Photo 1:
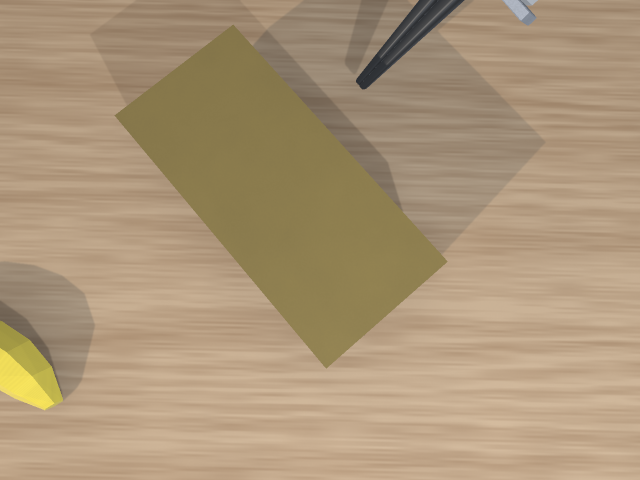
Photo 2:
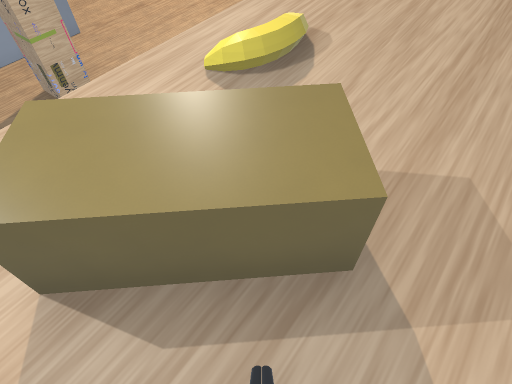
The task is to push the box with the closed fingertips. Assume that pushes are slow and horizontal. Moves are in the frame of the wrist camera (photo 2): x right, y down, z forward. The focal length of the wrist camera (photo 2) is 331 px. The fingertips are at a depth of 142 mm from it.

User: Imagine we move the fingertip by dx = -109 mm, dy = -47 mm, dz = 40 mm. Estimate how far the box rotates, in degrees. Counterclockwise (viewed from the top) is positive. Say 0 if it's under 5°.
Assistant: -11
